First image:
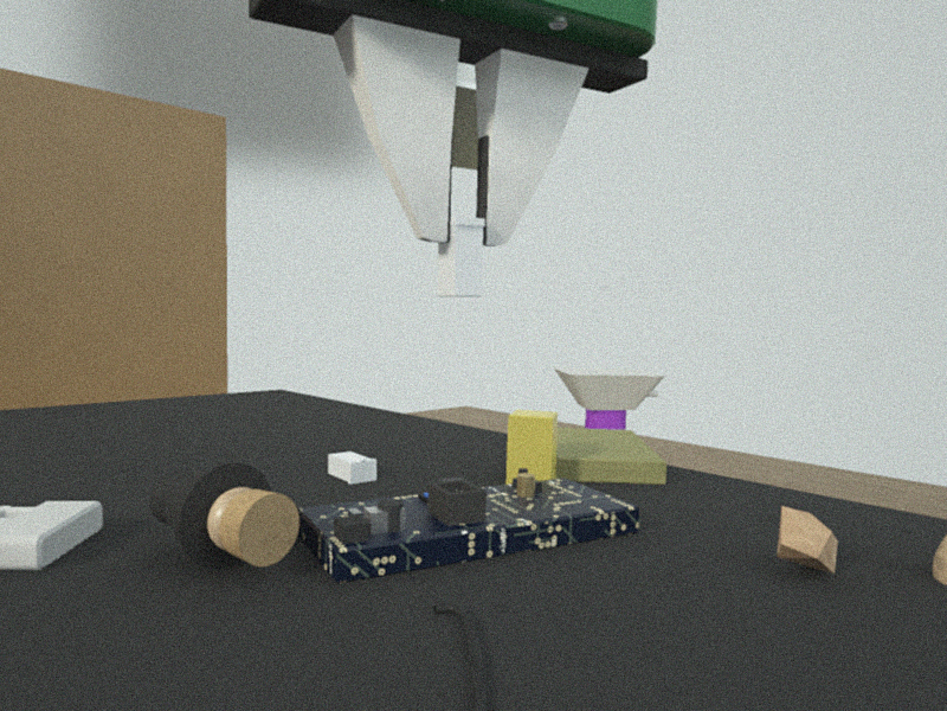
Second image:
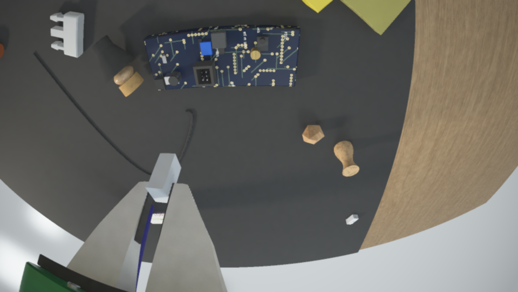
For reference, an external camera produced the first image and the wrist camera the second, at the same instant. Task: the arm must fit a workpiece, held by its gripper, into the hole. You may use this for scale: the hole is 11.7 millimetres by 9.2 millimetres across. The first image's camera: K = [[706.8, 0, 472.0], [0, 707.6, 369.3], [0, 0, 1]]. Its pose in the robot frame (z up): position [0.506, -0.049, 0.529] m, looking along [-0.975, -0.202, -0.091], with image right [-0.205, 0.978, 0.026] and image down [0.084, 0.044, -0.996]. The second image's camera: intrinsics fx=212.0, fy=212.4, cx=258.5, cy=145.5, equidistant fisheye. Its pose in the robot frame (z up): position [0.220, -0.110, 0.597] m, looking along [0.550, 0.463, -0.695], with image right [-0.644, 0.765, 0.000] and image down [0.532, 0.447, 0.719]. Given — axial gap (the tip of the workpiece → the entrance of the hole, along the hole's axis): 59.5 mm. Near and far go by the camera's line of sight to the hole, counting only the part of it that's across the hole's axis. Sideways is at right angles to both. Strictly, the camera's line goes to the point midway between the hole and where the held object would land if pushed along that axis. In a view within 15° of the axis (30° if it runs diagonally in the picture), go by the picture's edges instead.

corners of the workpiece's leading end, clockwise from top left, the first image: [437, 296], [455, 296], [482, 296], [463, 296]
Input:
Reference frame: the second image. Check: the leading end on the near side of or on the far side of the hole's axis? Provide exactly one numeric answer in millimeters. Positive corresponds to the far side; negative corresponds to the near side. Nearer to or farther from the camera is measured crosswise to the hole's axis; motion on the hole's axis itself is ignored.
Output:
17
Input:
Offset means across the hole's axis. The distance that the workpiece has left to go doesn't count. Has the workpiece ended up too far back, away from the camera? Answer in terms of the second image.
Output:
Yes
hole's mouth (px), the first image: [456, 487]
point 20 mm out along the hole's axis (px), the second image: [196, 92]
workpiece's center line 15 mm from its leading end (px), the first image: [459, 243]
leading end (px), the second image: [171, 160]
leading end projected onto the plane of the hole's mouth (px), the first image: [454, 502]
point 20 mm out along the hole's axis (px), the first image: [458, 424]
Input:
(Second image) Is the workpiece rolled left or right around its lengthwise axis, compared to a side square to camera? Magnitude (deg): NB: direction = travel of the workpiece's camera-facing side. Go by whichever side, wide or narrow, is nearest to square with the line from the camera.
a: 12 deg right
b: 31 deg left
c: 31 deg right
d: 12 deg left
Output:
b
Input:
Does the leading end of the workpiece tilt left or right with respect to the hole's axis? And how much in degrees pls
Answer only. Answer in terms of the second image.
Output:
right, 1 deg
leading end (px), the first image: [459, 296]
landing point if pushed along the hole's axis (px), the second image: [195, 96]
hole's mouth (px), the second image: [203, 76]
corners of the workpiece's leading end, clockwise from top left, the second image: [160, 152], [175, 153], [181, 167], [167, 166]
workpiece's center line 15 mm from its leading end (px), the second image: [162, 184]
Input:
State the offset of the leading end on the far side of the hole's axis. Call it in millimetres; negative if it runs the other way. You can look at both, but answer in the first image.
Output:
-17
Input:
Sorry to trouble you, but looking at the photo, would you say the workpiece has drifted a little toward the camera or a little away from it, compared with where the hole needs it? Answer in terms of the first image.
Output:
toward
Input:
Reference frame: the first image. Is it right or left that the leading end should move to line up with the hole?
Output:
right
